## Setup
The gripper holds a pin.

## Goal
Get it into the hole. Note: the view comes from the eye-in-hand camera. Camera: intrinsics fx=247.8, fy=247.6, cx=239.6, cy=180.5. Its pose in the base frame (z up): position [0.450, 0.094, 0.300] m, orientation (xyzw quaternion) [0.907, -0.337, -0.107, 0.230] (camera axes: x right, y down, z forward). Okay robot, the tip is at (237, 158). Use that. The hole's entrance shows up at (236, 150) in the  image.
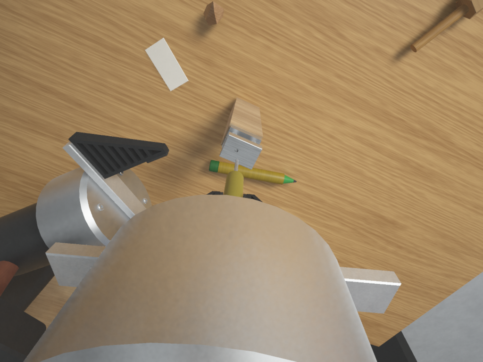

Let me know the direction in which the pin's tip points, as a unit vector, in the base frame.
[0.00, 0.01, -1.00]

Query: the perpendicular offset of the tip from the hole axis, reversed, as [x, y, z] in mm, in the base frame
[-1.3, 0.6, 0.0]

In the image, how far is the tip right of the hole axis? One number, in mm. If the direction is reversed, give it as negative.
1.3

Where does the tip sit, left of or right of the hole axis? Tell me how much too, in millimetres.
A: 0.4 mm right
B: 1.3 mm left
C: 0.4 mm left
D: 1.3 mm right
D

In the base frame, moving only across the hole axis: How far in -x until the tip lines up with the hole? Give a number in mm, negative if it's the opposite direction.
1.3

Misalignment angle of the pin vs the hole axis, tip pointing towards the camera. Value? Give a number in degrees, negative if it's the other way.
0
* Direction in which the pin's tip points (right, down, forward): [0.04, -0.49, 0.87]
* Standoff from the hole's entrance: 16.4 mm
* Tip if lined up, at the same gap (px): (235, 159)
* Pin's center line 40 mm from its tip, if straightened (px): (233, 186)
